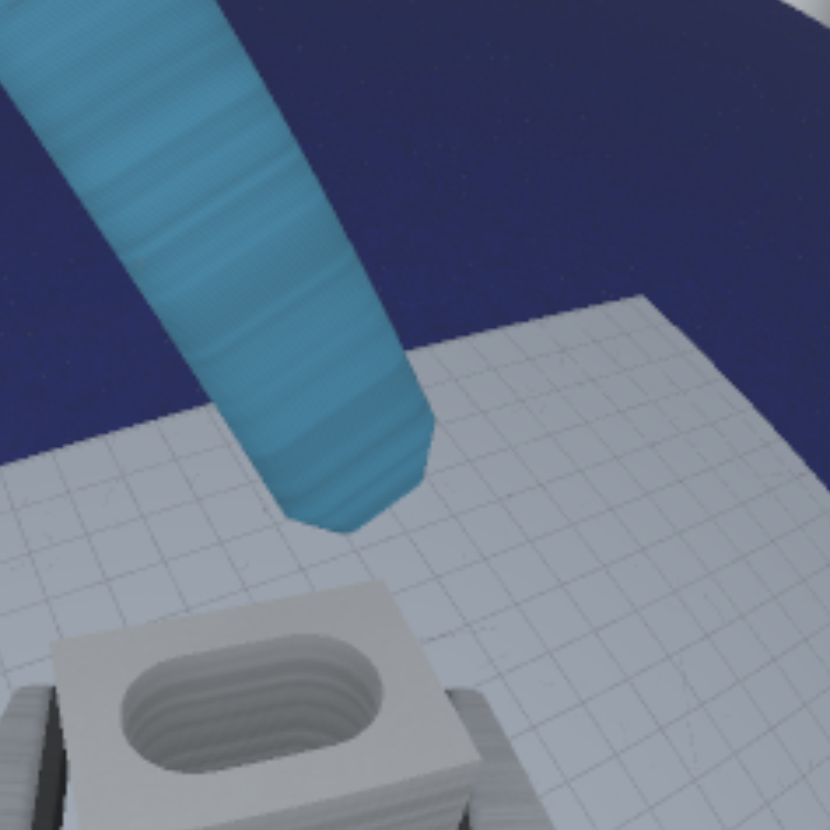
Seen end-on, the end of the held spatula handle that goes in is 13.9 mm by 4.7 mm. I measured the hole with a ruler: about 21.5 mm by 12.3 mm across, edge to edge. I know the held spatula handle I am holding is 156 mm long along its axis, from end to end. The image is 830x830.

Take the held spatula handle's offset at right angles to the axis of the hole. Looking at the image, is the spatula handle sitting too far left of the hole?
No
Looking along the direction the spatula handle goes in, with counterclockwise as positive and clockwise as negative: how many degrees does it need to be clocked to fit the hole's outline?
-8°
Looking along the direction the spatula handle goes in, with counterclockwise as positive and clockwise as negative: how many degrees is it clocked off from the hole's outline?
8°
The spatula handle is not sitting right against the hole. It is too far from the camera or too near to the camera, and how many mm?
Too far from the camera, by 9.9 mm.
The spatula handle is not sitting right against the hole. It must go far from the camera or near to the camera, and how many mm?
Near to the camera, by 9.9 mm.
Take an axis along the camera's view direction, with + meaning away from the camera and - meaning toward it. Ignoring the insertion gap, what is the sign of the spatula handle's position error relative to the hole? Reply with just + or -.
+
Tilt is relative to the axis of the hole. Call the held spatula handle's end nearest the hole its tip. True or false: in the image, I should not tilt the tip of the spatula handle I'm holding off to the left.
False
